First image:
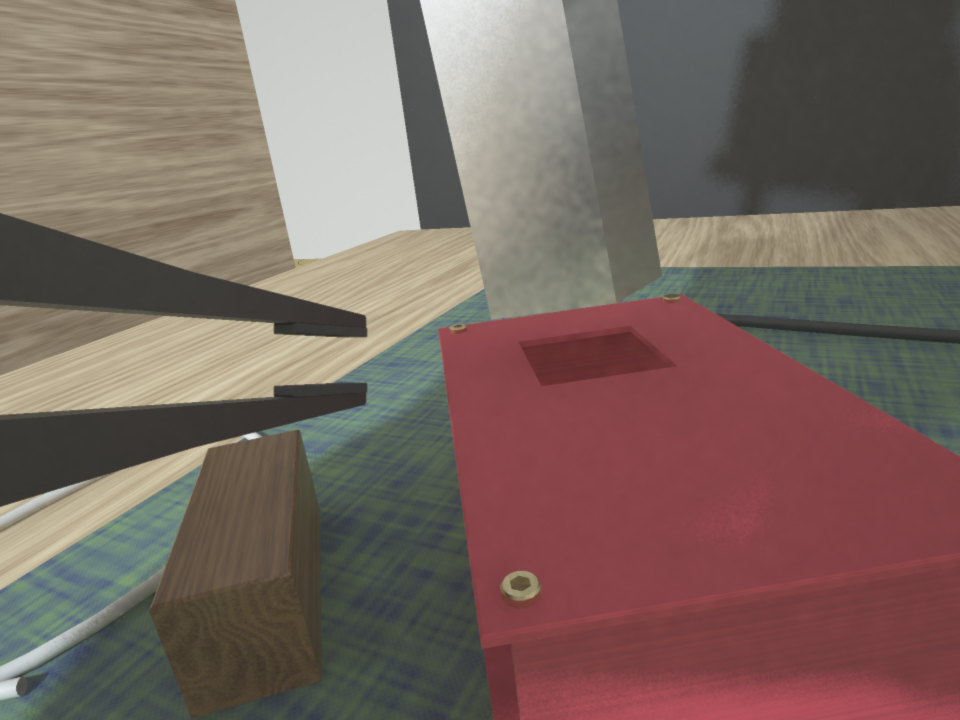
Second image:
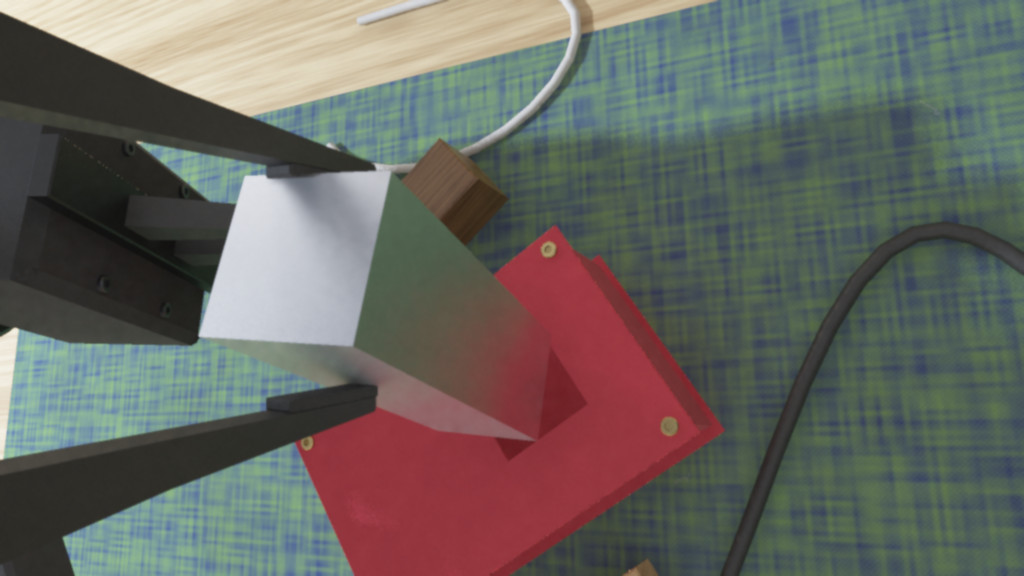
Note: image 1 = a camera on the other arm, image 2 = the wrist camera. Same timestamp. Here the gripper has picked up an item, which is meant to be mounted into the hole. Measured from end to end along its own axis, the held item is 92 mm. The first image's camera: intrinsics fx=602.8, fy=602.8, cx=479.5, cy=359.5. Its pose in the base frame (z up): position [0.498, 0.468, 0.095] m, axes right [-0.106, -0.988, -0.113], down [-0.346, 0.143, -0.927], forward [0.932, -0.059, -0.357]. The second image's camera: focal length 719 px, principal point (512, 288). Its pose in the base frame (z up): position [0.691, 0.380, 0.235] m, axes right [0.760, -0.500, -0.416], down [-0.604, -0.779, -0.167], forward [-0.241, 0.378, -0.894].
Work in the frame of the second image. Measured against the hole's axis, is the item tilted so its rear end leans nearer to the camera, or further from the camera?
nearer
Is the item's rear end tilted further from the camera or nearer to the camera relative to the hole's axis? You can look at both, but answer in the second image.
nearer
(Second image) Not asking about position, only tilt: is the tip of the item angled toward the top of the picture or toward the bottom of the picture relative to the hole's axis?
down
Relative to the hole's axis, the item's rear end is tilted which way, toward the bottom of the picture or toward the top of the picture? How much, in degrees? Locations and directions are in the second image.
up, 10°
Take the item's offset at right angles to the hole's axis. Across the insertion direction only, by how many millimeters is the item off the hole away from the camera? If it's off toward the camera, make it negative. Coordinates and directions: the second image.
+2.0 mm
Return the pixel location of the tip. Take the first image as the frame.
(578, 297)
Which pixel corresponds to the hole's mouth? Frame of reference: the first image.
(590, 352)
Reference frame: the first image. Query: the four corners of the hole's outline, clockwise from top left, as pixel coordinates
(518, 341), (630, 325), (677, 366), (541, 386)
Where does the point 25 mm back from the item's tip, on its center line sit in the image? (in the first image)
(556, 183)
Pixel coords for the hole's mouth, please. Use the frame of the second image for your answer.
(521, 390)
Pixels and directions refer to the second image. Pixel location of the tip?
(494, 382)
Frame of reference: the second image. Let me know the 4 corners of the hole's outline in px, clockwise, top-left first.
(459, 377), (534, 320), (588, 404), (508, 461)
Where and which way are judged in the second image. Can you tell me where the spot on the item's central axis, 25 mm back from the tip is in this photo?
(458, 359)
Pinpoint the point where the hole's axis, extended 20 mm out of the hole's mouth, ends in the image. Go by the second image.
(490, 387)
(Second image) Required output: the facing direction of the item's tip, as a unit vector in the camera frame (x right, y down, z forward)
[0.32, 0.34, 0.88]
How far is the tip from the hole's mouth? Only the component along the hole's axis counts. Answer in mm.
13.8 mm
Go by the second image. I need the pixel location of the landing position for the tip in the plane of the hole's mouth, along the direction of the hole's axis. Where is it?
(515, 385)
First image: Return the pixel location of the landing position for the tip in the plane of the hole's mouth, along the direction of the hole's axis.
(582, 355)
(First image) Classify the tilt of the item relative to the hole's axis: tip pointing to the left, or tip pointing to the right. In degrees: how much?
right, 8°
